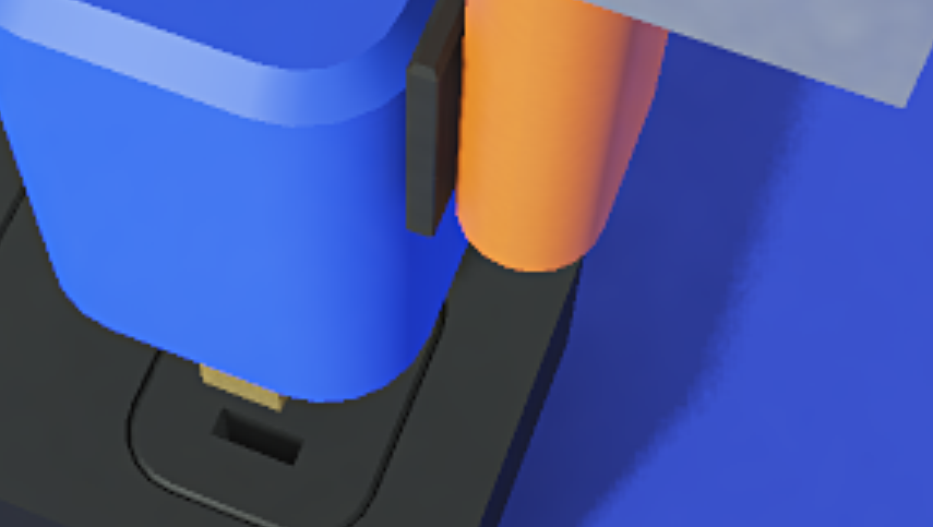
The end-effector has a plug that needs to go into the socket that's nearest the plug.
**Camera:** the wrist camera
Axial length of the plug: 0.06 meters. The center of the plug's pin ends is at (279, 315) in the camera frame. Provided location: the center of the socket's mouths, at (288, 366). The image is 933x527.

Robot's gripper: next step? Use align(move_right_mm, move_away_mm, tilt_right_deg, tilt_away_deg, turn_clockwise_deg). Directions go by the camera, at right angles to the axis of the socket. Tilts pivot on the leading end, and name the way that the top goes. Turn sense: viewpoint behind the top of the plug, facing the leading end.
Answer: align(0.2, 0.1, 0, -1, 0)
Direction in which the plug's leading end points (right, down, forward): [0.00, 0.51, 0.86]
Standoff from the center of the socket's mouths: 11 mm
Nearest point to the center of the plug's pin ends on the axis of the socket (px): (282, 313)
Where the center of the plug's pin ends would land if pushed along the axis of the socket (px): (286, 368)
